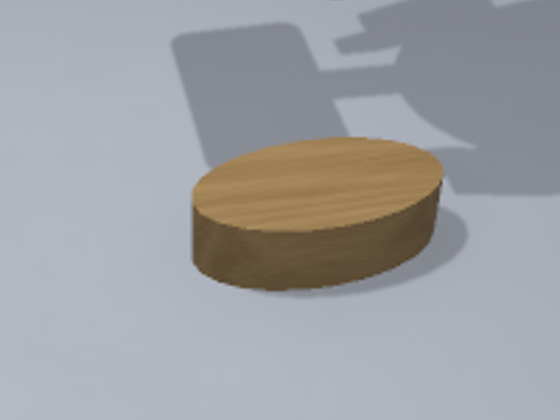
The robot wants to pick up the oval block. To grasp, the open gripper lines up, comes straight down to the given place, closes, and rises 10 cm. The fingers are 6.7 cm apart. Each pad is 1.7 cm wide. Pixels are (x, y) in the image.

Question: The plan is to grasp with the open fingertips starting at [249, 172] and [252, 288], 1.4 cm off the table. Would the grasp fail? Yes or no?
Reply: No
